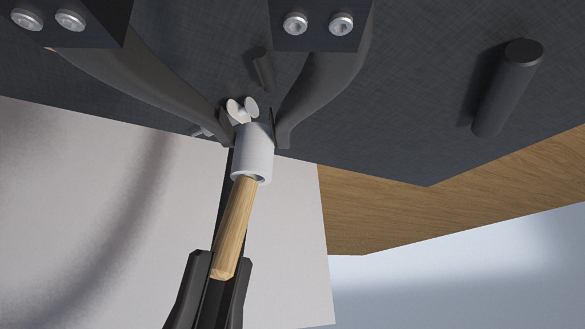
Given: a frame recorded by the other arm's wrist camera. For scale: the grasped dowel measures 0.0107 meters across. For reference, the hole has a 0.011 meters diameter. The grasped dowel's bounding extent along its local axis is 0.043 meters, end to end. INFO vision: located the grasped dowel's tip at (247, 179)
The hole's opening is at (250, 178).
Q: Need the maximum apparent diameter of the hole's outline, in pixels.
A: 24
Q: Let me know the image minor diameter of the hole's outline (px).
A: 9
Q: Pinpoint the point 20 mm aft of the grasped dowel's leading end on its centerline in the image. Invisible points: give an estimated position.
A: (235, 220)
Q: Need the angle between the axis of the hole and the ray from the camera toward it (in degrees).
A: 69
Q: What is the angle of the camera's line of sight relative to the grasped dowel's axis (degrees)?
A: 62
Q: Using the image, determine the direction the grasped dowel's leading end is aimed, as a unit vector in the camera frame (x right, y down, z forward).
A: [0.17, -0.82, 0.55]
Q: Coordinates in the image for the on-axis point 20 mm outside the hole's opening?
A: (245, 222)
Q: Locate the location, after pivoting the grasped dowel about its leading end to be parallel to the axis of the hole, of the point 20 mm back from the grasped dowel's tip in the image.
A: (242, 223)
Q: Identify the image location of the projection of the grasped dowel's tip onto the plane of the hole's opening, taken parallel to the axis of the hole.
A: (248, 177)
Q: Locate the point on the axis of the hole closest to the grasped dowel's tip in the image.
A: (250, 180)
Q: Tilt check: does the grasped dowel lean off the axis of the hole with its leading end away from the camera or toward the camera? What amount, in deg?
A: 7° away
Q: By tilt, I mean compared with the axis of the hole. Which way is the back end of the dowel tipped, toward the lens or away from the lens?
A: Toward the lens
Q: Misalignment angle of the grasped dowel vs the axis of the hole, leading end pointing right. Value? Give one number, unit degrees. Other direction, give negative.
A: +9
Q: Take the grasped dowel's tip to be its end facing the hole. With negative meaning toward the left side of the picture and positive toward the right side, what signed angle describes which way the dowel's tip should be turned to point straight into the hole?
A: -9°
